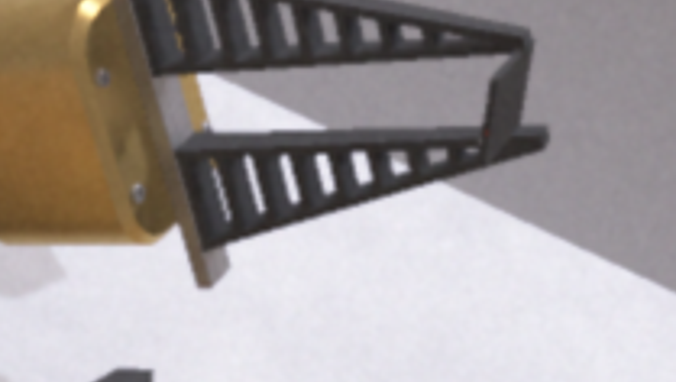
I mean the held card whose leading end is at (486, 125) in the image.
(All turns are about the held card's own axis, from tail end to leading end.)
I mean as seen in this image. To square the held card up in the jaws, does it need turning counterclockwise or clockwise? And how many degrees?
18° counterclockwise

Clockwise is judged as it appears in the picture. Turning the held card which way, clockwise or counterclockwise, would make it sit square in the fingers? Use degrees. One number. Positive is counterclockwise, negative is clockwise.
18

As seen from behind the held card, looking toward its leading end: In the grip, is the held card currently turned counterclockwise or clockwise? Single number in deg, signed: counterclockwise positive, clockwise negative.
18

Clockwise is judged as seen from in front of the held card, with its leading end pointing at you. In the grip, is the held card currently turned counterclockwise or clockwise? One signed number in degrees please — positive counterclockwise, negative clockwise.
-18
